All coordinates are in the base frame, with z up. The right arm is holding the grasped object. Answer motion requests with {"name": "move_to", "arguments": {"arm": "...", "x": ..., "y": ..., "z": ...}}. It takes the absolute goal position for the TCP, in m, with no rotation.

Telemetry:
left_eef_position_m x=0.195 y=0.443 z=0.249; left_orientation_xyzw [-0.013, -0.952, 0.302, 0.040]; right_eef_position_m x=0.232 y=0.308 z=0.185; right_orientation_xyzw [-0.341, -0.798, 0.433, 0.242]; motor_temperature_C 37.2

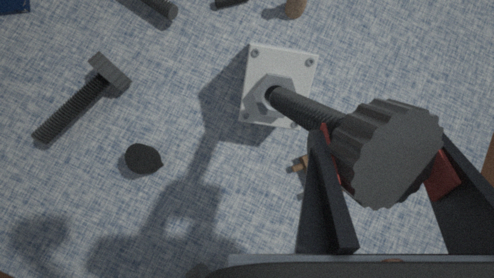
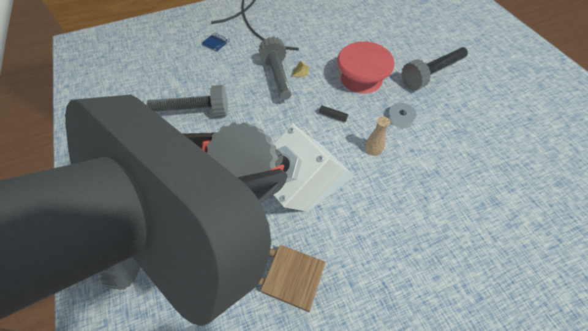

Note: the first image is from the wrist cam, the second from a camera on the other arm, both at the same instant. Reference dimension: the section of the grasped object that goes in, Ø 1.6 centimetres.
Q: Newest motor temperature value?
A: 37.2 C

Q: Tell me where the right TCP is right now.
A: x=0.232 y=0.308 z=0.185
